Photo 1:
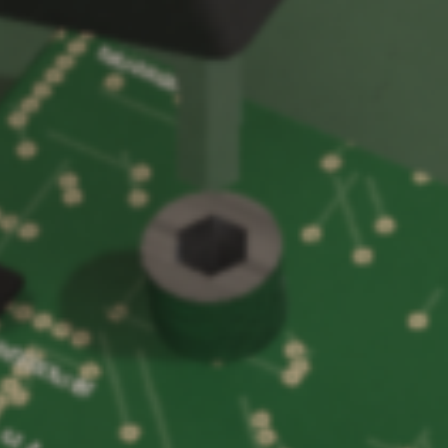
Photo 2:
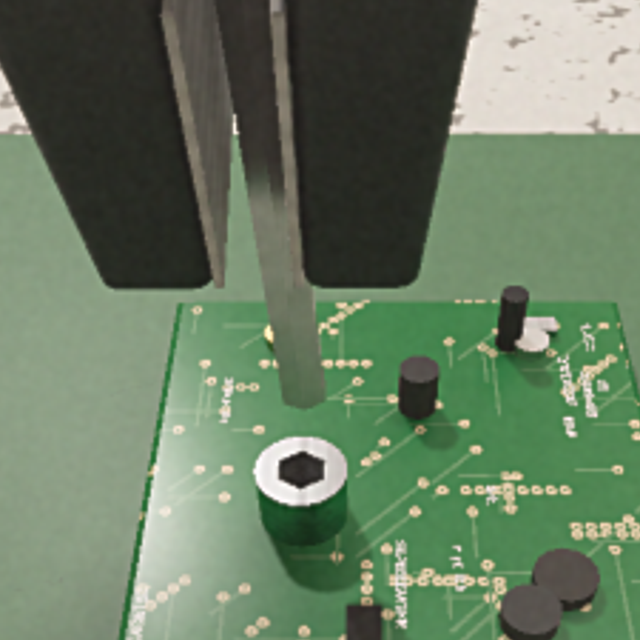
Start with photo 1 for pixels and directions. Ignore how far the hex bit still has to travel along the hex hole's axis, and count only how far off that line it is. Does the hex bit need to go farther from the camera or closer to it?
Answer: Farther from the camera, by 1.2 mm.

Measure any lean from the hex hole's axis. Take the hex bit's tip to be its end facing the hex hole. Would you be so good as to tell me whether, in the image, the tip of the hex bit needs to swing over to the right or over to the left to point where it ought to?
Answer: It needs to swing 5° over to the right.

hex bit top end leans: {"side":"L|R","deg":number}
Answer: {"side":"R","deg":5}

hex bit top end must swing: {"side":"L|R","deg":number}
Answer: {"side":"L","deg":5}
